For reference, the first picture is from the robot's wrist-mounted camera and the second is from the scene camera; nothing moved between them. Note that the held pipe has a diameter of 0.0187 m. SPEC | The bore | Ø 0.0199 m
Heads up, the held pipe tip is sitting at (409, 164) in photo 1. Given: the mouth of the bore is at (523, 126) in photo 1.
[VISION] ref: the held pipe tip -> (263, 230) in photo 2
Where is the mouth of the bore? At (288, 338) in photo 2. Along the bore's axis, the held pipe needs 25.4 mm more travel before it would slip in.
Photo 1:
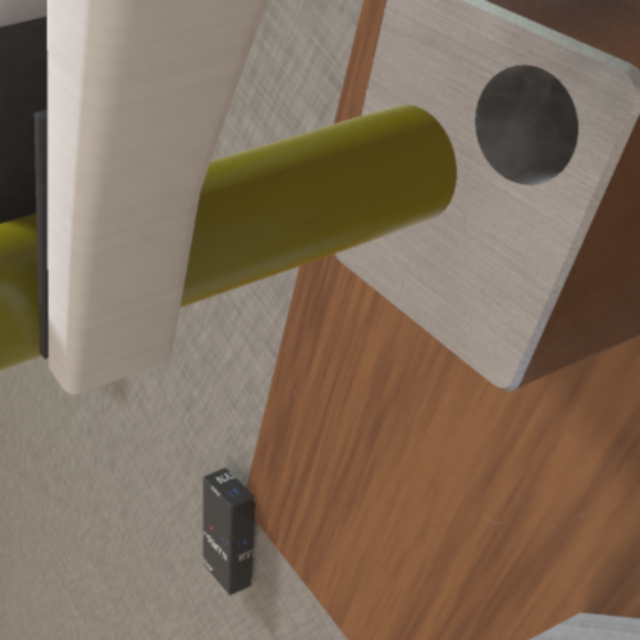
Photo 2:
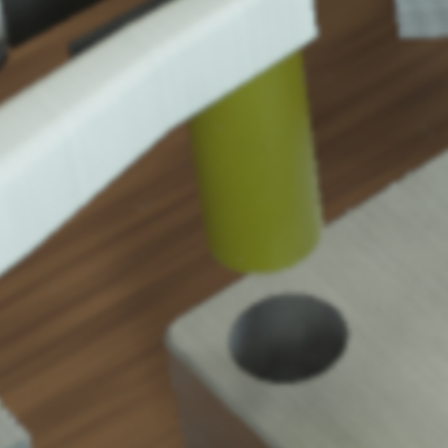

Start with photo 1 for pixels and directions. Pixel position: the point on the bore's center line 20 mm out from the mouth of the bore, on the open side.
(429, 156)
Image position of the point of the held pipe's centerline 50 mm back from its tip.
(128, 255)
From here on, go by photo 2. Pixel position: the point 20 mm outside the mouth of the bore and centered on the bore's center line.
(276, 255)
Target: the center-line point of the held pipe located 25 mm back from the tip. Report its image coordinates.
(247, 119)
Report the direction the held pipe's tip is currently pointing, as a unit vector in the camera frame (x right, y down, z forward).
[0.08, 0.65, 0.75]
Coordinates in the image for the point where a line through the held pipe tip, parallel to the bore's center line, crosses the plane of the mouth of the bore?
(278, 336)
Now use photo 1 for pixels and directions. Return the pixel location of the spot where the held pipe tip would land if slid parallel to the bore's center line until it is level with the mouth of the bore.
(532, 124)
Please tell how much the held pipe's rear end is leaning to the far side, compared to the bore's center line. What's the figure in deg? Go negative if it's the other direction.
0
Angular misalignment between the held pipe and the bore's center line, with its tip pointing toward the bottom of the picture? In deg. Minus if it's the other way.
0
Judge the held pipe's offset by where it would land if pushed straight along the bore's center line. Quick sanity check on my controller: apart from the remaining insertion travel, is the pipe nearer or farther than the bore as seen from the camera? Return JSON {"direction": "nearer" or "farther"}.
{"direction": "nearer"}
